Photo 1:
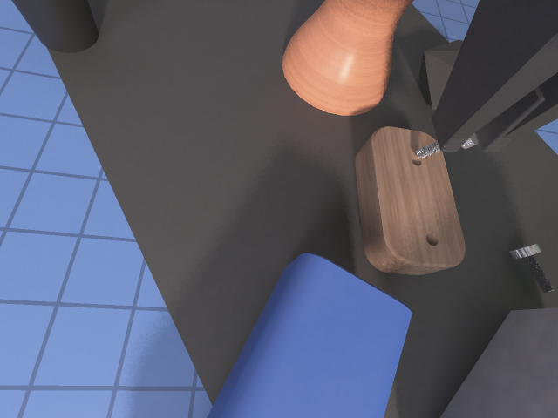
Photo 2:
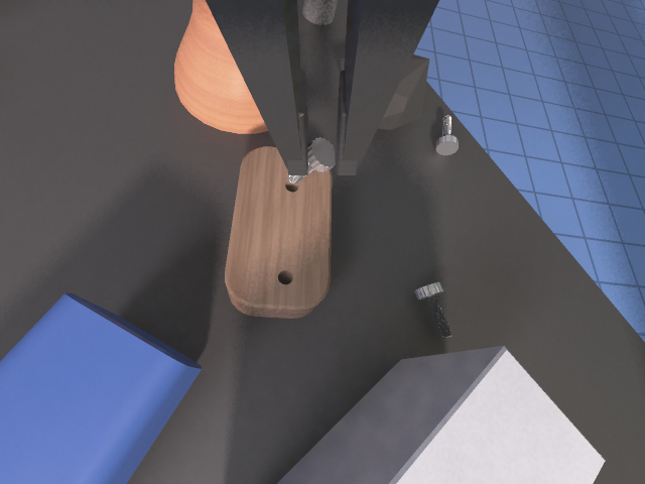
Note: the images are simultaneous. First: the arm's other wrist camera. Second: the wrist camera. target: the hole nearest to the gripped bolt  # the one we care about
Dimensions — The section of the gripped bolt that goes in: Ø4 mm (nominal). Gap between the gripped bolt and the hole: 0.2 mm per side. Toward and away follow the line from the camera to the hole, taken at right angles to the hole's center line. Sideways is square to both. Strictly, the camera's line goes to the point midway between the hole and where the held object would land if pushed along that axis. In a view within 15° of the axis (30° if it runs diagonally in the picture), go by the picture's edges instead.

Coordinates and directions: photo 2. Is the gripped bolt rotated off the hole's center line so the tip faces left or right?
Left

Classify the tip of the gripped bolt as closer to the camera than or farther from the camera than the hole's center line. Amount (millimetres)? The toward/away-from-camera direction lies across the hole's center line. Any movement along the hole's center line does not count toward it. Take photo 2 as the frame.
Farther, 1.6 mm
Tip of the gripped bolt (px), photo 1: [419, 154]
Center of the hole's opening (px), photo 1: [416, 160]
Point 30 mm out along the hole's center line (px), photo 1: [481, 106]
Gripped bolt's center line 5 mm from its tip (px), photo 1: [431, 148]
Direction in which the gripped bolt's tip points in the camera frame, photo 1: [-0.58, 0.27, 0.77]
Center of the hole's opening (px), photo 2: [292, 186]
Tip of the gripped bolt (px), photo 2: [293, 178]
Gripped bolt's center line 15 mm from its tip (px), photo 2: [318, 157]
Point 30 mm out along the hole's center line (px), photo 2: [305, 122]
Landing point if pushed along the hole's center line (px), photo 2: [292, 182]
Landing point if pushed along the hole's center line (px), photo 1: [415, 157]

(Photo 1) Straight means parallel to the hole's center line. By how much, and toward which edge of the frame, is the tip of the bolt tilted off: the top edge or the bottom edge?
18° toward the top edge

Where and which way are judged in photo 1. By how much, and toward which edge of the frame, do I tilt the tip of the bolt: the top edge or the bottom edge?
18° toward the bottom edge

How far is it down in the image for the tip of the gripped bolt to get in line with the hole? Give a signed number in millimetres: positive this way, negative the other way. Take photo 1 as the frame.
+1.2
